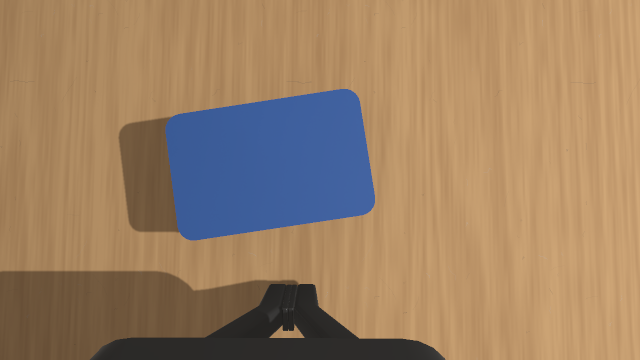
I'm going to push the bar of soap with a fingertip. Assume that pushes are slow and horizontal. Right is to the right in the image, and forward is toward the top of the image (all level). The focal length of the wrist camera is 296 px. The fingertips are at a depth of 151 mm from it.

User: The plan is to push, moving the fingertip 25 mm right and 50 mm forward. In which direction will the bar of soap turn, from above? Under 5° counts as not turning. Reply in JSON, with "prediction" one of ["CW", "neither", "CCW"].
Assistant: {"prediction": "CCW"}

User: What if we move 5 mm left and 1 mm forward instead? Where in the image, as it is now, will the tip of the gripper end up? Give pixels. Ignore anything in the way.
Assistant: (282, 292)

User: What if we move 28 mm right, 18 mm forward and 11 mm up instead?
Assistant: (347, 264)

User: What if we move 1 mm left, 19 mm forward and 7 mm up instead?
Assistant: (288, 260)

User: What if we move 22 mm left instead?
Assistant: (248, 294)

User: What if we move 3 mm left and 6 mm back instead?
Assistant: (287, 307)
